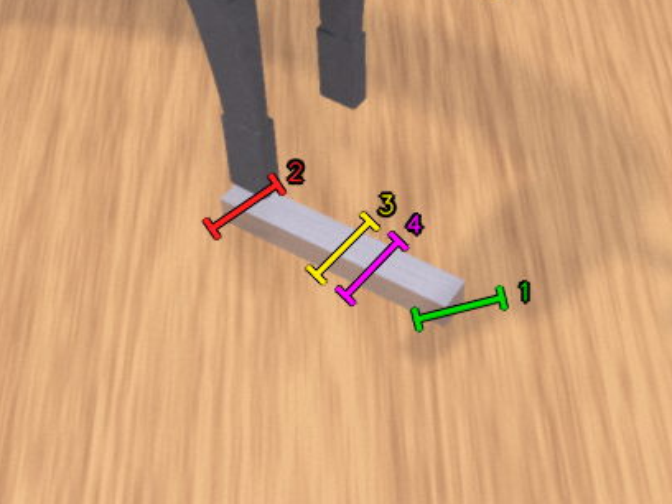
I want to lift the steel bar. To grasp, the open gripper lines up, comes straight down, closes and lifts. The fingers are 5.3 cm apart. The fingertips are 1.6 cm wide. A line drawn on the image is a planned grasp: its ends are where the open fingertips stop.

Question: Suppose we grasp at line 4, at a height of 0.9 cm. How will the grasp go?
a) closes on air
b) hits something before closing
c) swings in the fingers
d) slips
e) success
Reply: e
